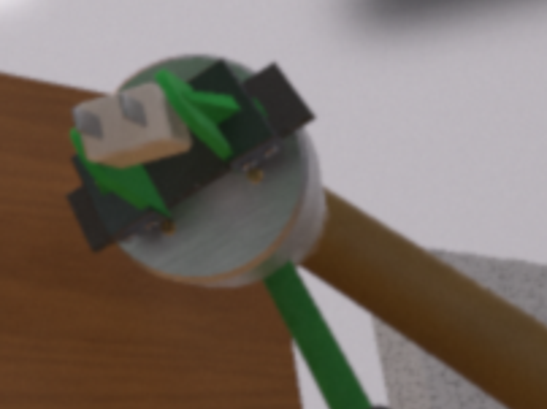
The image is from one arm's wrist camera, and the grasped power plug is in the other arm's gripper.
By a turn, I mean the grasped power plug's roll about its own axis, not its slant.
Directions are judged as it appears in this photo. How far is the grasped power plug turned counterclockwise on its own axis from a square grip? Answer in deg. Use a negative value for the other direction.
-16.6
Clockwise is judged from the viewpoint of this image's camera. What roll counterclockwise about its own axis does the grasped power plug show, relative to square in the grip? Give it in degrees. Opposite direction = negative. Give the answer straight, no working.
-16.6
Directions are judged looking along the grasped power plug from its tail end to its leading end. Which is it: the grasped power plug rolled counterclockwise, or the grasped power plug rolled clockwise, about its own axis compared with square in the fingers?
Counterclockwise
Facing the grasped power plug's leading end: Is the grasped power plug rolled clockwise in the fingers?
Yes
